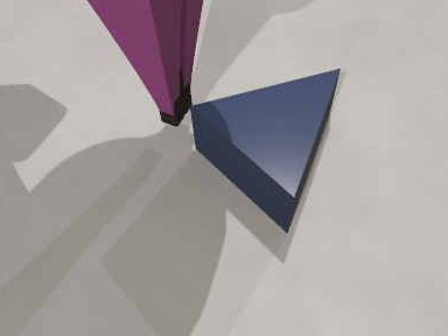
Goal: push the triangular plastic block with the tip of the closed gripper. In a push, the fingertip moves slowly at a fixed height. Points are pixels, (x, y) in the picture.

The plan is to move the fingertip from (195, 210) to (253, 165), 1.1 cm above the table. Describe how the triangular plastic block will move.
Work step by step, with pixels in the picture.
In the picture, it goes mostly right.
The center of mass is at (273, 141). Projected to the push's height, it's at (273, 148).
The push's line passes through the center of mass.
Pushing right, through the center of mass, slides it with almost no turn.
Answer: It slides along with almost no turn.
